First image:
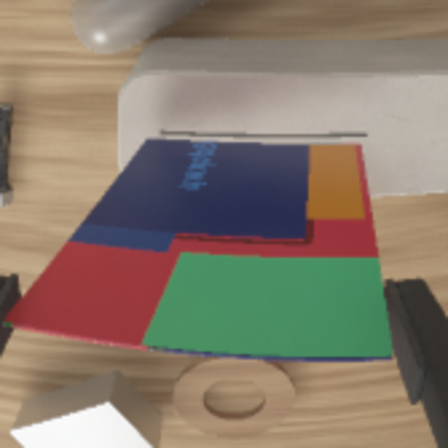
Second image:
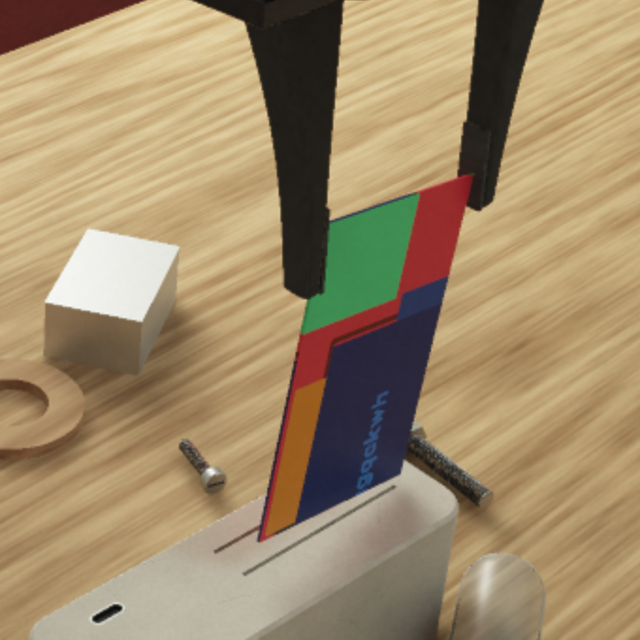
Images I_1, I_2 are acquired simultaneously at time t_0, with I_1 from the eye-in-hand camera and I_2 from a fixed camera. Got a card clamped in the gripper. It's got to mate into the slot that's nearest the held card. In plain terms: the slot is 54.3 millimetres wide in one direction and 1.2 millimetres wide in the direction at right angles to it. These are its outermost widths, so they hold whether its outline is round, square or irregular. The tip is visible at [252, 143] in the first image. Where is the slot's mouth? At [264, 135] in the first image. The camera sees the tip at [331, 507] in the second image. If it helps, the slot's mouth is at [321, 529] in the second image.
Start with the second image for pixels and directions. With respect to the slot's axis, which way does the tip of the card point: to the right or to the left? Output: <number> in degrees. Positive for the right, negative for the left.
-4
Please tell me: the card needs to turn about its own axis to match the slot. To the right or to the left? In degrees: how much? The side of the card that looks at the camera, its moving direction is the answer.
left, 2 degrees
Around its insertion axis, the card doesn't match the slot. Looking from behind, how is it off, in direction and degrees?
Counter-clockwise by 2°
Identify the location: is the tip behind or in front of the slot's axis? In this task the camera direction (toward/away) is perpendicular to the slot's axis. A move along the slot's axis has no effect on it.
behind
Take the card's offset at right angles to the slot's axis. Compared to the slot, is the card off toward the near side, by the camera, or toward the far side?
Toward the far side, 2.8 mm.
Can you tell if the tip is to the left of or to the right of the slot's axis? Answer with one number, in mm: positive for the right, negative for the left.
1.6
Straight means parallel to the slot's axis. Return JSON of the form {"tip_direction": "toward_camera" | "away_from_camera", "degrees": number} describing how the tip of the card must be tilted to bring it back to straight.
{"tip_direction": "away_from_camera", "degrees": 6}
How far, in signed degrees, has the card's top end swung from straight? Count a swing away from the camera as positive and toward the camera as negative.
+6°
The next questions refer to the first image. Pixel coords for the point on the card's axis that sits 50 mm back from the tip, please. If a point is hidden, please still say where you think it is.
[225, 236]
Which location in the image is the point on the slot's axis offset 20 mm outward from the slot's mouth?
[268, 164]
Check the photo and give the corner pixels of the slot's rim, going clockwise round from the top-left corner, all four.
[163, 130], [364, 132], [364, 136], [163, 134]
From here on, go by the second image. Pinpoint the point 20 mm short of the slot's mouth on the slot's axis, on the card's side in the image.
[329, 465]
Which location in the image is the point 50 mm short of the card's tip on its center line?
[370, 333]
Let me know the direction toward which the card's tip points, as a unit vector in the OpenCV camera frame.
[-0.12, 0.89, 0.43]
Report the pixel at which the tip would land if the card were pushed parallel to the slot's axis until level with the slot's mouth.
[329, 522]
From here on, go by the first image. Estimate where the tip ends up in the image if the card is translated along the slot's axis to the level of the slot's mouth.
[252, 137]
